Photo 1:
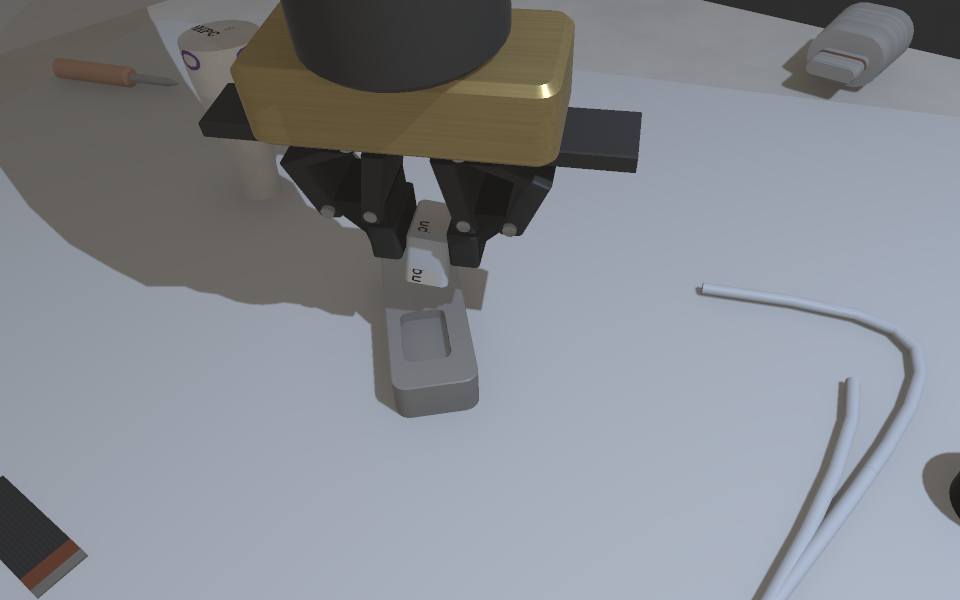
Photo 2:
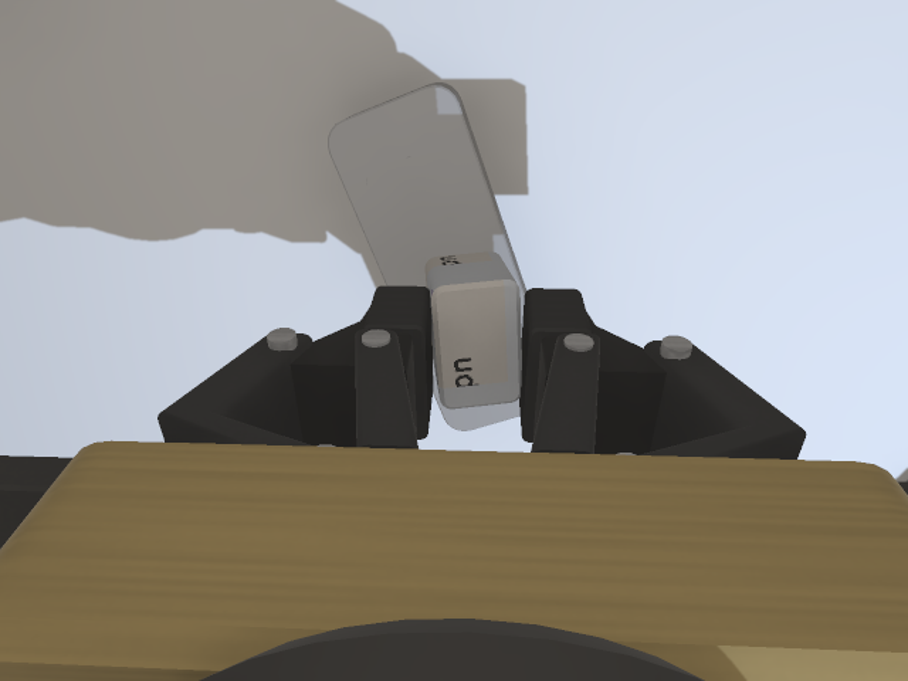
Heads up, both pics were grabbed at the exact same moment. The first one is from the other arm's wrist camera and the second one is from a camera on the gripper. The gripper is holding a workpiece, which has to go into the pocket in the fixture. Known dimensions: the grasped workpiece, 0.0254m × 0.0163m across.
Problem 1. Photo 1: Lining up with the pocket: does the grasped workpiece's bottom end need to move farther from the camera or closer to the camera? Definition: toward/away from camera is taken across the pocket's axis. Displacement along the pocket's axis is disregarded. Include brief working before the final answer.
Photo 1: leading end at (431,264), pocket at (424,334)
Photo 2: leading end at (466,309), pocket at (468,340)
Let g be the gap along the axis, d the offset away from photo 1's camera, and s the offset to the right in photo 1
s ≈ 5.1 mm
In photo 1 it looks 26.0 mm out along the axis: 0.71 g + 0.7 d - 0.01 s = 26.0
In photo 2 it looks -6.7 mm out along the axis: 0.42 g - 0.85 d - 0.32 s = -6.7
Solving: g = 20.7 mm, d = 16.2 mm
=> closer

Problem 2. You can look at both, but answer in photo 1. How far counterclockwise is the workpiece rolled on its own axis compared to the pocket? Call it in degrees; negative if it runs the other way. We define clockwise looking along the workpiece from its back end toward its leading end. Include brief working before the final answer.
Across its leading end, its midline runs from (412,261) to (449,268)
Matched to the pocket, that would run from (412,264) to (450,264)
So it's rolled about 16° clockwise
=> -16

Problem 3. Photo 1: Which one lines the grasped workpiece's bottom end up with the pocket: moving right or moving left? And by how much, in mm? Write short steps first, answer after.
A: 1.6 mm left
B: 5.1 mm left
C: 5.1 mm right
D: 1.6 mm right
Leading end at (431,264), pocket at (424,334)
Gap along the axis ≈ 20.8 mm
Pushed straight in, it lands at (435,305)
Its miss has a component of 13.1 px right
Scale that way ≈ 2.57 px/mm
Offset = 13.1 / 2.57 = 5.1 mm
=> B

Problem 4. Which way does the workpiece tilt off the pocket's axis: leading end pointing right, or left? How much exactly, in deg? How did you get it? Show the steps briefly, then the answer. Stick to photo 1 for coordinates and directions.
Leading end at (431,264)
20 mm back along its center line: (434,222)
If it were straight, that would be at (426,221)
The difference has a component of 7.9 px right
At about 2.79 px/mm, that's 7.9 / 2.79 = 2.8 mm
Its back end leans asin(2.8 / 20) = 8° that way, so its leading end points left
=> left, 8 degrees

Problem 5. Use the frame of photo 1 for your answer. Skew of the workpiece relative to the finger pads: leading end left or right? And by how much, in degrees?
left, 8 degrees

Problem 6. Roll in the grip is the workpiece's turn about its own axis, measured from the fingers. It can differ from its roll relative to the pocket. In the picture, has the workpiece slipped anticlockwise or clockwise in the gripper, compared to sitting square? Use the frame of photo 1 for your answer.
anticlockwise

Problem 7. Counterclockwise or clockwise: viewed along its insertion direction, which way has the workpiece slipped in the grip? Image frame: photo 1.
It has slipped counterclockwise in the grip.

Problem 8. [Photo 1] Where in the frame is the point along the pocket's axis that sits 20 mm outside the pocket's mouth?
(420,295)

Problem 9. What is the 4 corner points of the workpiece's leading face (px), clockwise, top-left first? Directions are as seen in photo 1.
(418,242), (454,249), (444,288), (405,281)

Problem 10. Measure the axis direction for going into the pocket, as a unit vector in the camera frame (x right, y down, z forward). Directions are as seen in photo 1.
[0.02, 0.73, 0.68]

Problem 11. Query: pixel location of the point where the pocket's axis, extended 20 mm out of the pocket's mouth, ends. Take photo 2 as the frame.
(466,377)

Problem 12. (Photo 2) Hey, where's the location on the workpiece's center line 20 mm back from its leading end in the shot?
(478,347)

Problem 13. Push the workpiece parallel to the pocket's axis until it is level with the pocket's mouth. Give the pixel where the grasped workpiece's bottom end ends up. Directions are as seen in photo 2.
(468,278)

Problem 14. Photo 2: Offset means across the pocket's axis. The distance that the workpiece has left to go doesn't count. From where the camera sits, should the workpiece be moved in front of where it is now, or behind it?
behind

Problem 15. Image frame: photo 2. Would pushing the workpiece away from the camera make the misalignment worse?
No
